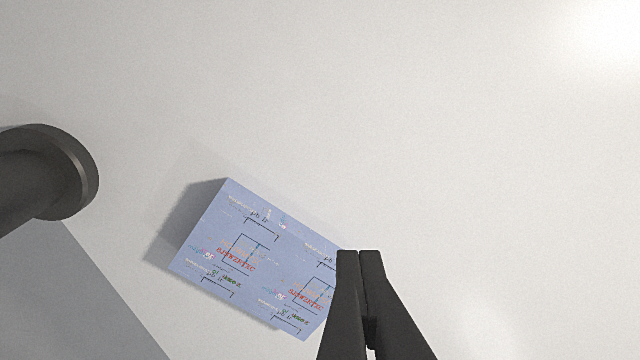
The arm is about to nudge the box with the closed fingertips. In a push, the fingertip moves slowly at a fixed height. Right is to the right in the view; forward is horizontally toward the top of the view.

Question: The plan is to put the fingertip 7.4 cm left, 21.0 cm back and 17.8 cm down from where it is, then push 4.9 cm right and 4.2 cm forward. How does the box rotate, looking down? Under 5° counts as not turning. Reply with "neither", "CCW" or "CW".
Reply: CCW
